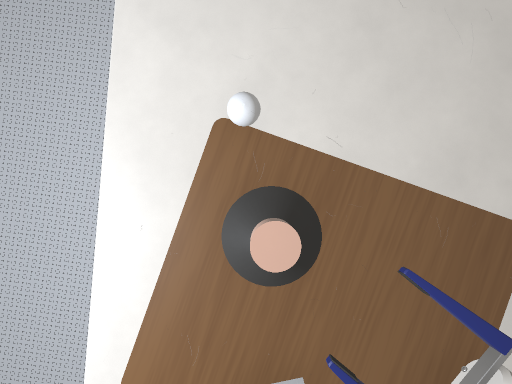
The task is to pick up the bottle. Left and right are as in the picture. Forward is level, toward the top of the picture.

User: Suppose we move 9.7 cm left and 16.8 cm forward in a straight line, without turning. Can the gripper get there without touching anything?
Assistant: No
